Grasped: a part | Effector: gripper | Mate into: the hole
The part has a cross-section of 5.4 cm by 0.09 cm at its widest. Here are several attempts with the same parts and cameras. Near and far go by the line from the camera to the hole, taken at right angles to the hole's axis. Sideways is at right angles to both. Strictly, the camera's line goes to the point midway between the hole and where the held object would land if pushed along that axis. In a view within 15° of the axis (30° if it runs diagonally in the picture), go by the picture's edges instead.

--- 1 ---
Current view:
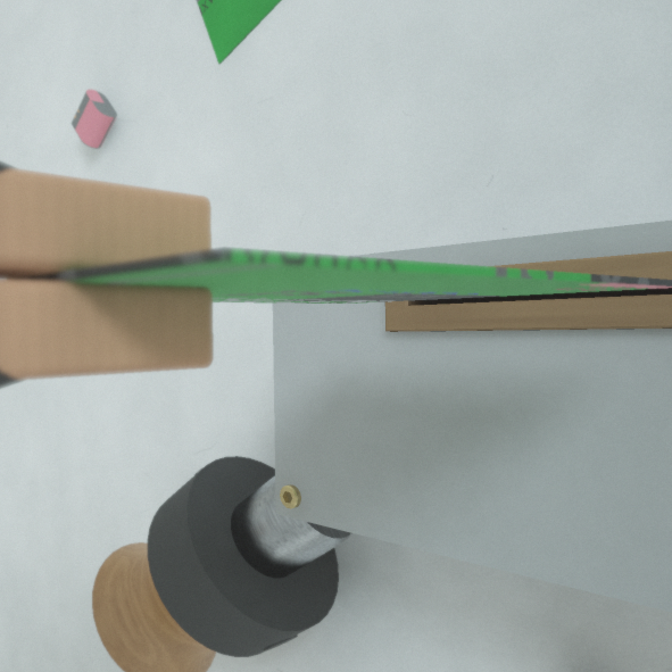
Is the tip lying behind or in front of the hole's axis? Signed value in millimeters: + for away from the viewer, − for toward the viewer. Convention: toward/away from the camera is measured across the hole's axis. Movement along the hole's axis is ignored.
0.0
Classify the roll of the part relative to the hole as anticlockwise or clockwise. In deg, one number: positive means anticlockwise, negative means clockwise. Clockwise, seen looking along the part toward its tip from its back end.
0
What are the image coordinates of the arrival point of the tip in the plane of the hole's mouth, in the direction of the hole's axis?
(542, 296)

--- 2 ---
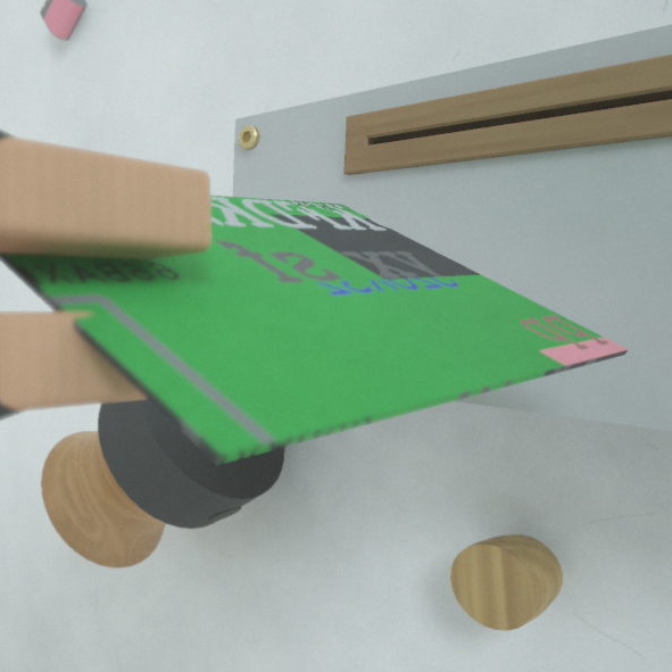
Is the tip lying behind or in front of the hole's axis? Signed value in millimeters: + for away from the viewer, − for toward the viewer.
-10.7
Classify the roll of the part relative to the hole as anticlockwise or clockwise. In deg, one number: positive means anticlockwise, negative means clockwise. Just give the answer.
-27
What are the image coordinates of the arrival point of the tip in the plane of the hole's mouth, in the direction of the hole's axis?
(504, 272)

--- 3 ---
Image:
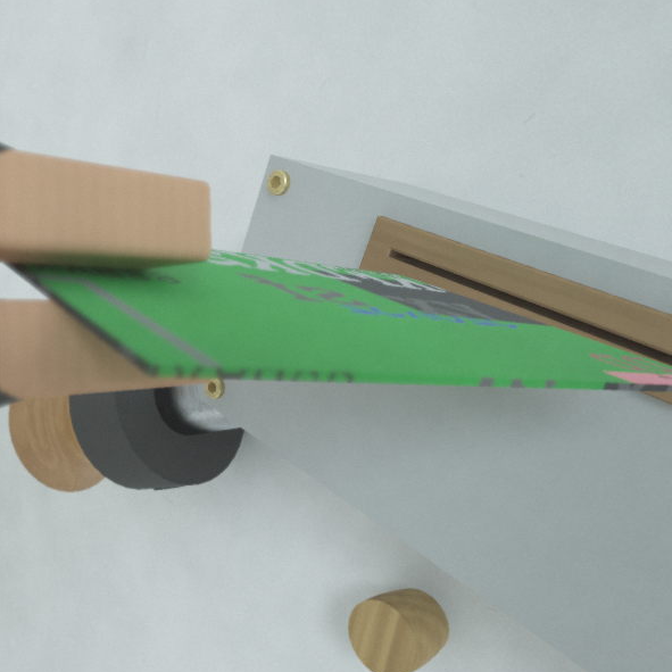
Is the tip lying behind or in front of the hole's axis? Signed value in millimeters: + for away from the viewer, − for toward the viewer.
-7.2
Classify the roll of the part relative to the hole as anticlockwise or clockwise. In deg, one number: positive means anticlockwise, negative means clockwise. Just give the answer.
4
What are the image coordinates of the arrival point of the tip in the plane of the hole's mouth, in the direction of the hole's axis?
(564, 322)

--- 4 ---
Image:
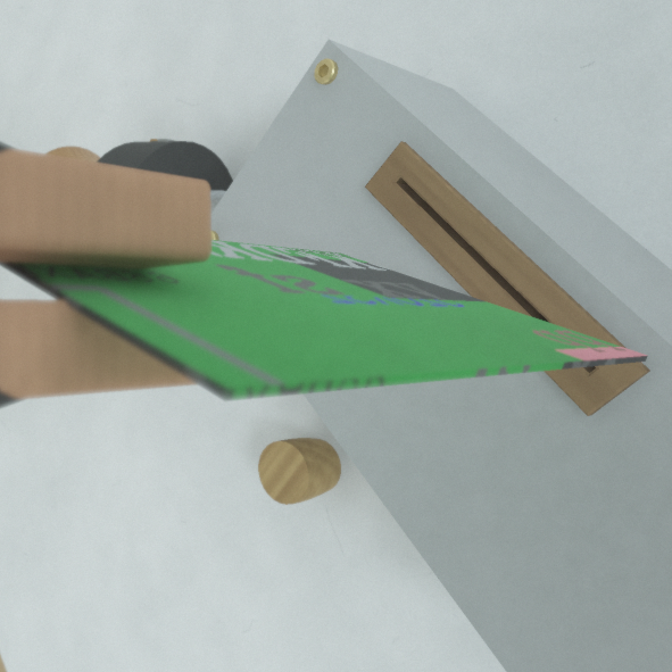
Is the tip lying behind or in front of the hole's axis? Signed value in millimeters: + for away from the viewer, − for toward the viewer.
-8.9
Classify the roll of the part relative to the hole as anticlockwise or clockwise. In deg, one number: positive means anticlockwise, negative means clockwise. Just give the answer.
27
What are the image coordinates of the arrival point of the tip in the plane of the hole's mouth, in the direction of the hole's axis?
(528, 300)

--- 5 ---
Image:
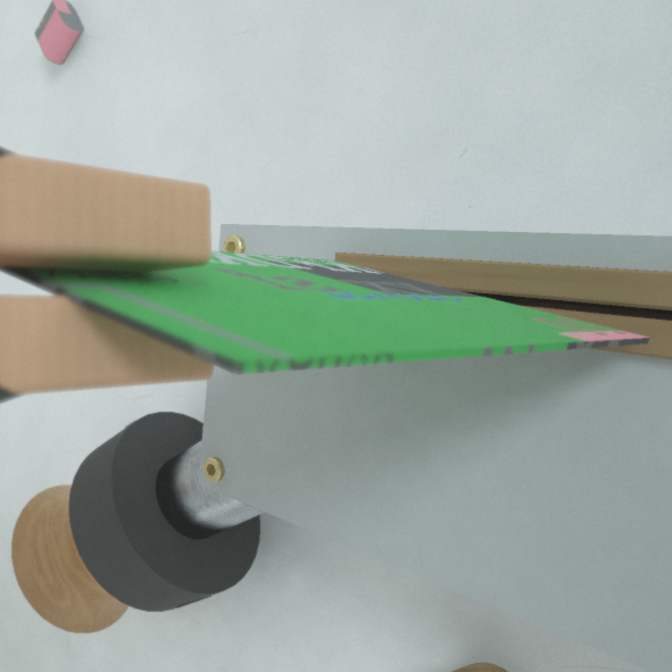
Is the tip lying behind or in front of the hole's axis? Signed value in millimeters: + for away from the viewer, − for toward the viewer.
3.5
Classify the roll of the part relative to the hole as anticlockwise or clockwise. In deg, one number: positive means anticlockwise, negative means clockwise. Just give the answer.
-8
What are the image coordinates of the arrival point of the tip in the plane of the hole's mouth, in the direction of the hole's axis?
(475, 295)
